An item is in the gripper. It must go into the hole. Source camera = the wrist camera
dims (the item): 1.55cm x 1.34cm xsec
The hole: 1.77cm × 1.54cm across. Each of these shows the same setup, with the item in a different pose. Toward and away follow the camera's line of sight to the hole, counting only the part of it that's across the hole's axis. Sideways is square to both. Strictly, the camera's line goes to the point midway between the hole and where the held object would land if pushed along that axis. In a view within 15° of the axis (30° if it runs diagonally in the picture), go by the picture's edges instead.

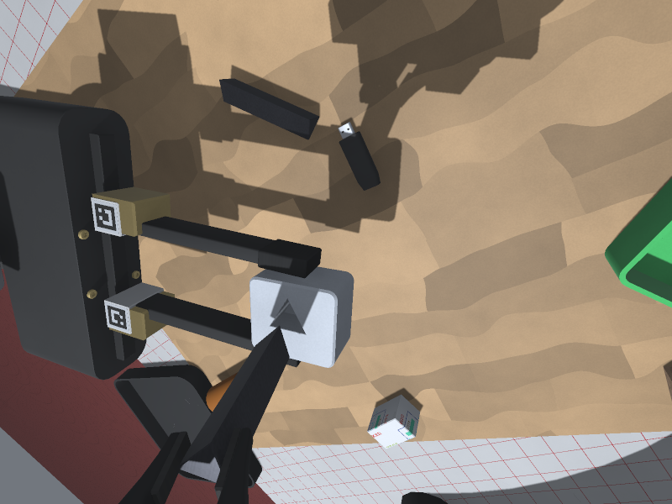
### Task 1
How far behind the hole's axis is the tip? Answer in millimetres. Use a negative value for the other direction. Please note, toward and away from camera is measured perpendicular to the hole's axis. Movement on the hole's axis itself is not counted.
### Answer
+4.8
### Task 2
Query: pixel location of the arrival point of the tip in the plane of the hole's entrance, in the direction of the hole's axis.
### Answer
[286, 330]
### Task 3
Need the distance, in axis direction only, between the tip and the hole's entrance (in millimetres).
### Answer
10.2 mm

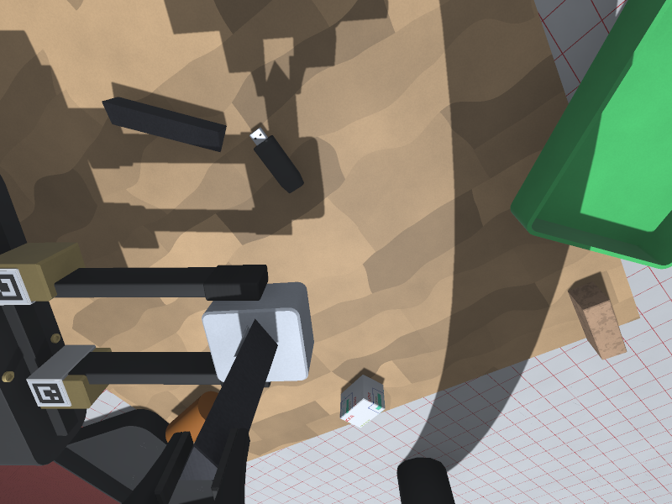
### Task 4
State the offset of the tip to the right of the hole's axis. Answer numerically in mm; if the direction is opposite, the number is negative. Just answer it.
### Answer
+1.1
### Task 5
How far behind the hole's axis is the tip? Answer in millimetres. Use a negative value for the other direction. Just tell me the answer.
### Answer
-6.6
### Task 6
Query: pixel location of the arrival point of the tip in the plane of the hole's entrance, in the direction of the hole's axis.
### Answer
[259, 335]
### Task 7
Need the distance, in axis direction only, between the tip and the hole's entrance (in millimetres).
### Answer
0.6 mm
